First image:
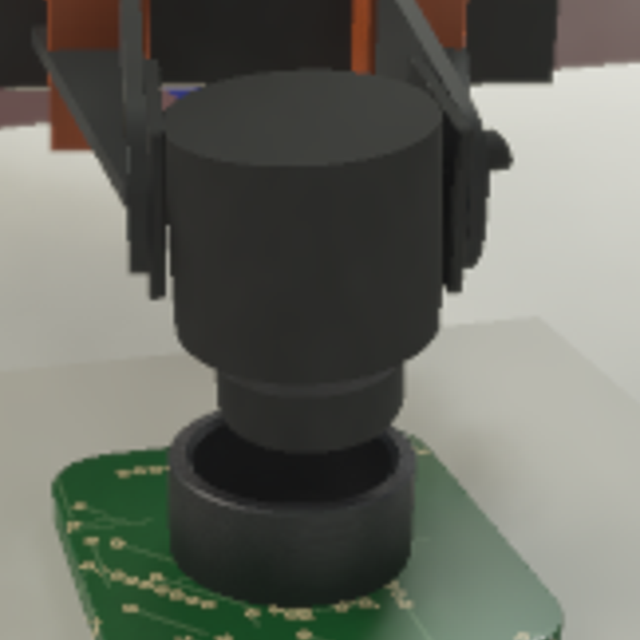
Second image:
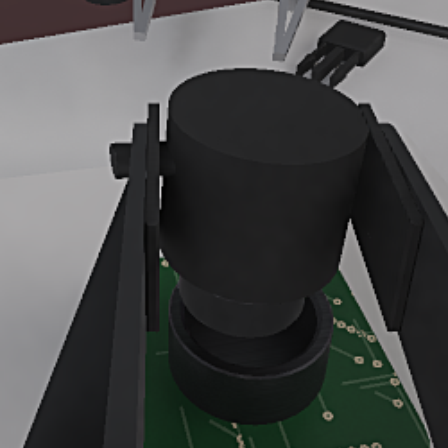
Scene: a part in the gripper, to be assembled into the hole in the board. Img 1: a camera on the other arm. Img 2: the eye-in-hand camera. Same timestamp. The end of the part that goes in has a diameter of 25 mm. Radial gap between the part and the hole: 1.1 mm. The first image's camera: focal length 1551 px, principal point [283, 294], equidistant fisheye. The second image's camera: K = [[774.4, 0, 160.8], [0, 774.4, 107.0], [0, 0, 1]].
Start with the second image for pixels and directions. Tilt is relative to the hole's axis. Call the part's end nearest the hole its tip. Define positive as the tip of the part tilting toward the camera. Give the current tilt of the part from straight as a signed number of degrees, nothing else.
5.1

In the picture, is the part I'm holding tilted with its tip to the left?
Yes

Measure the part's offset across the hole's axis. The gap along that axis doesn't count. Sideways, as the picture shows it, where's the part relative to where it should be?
Too far left

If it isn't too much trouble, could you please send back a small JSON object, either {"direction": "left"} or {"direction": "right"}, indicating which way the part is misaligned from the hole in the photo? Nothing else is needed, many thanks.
{"direction": "left"}

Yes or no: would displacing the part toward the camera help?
No

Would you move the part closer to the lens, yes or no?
No
